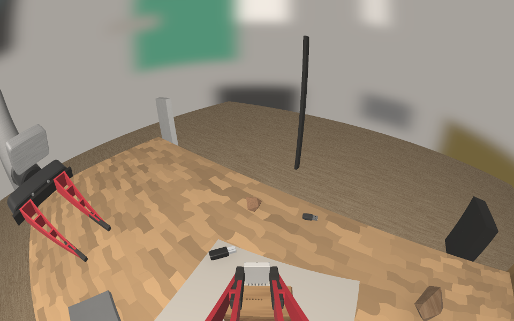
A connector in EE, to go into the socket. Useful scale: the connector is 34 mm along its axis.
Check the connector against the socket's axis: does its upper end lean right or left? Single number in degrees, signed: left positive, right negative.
0.0
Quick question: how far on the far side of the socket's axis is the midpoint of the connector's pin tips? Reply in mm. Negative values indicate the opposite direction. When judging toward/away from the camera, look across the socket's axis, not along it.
1.5
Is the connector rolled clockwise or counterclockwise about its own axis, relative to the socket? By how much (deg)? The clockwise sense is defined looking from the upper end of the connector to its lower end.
2.4 degrees counterclockwise
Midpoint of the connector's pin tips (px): (257, 285)
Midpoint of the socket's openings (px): (254, 299)
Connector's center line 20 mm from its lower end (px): (257, 274)
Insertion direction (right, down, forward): [0.00, 0.87, 0.49]
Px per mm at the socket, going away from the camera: 1.0
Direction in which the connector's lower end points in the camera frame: [0.00, 0.87, 0.49]
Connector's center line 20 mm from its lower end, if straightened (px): (257, 274)
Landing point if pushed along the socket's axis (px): (257, 297)
